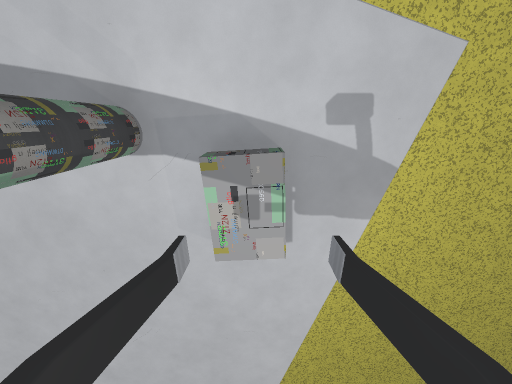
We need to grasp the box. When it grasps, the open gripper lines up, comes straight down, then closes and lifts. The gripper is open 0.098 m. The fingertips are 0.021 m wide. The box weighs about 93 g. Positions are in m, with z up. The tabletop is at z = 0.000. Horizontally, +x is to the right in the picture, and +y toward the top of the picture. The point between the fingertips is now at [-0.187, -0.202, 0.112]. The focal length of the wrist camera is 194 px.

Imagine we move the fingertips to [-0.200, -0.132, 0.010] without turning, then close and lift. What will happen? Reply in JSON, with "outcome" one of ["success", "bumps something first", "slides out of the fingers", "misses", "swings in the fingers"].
{"outcome": "misses"}
